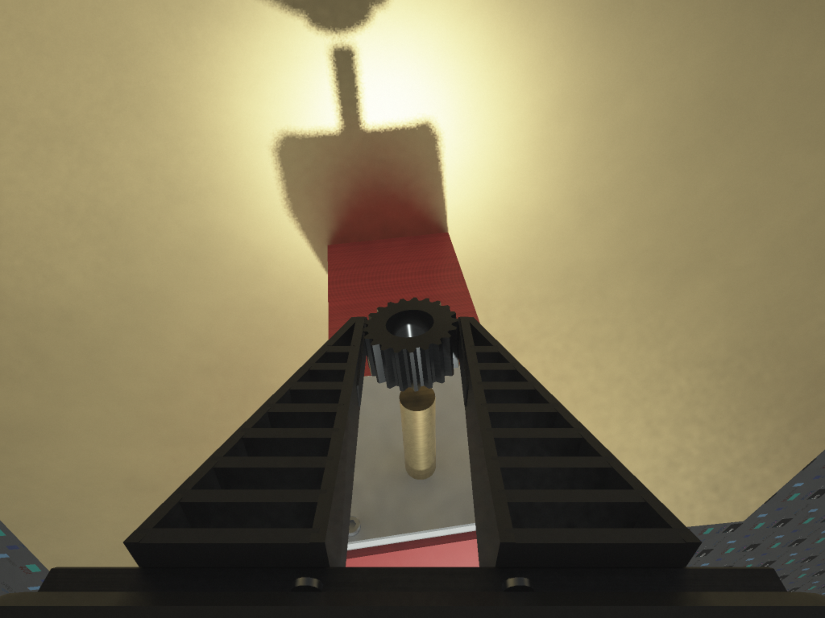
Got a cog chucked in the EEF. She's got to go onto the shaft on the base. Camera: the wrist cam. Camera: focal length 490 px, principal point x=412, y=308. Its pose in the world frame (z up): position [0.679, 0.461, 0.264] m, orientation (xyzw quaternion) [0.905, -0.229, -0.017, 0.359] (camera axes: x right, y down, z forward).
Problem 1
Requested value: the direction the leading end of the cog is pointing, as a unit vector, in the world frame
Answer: [-0.35, -0.92, 0.16]
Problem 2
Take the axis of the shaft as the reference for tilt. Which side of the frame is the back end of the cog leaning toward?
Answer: Left
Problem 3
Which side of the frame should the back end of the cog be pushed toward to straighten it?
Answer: Right
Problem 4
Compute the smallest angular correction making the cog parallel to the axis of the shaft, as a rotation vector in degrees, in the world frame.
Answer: [9, -4, -3]
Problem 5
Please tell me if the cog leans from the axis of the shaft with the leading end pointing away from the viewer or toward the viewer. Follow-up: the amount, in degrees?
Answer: 9° toward
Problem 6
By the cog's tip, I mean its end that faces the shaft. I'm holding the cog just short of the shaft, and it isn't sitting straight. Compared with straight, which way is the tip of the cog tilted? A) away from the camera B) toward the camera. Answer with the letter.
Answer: B
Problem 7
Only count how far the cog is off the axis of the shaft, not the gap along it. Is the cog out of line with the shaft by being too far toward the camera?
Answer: No
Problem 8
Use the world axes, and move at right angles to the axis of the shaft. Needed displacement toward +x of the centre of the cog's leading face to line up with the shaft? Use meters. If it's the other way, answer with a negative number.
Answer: 0.000
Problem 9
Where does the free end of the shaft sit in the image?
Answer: x=417, y=396
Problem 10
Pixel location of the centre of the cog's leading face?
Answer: x=414, y=360
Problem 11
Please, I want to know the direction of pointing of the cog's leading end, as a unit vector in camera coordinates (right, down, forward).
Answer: [0.10, 0.84, 0.54]
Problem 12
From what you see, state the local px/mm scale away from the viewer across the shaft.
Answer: 2.5
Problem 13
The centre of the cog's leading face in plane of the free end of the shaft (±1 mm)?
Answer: No
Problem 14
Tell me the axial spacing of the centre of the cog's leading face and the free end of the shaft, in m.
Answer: 0.014
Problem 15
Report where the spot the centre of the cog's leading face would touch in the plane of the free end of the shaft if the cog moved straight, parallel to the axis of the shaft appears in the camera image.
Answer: x=415, y=388
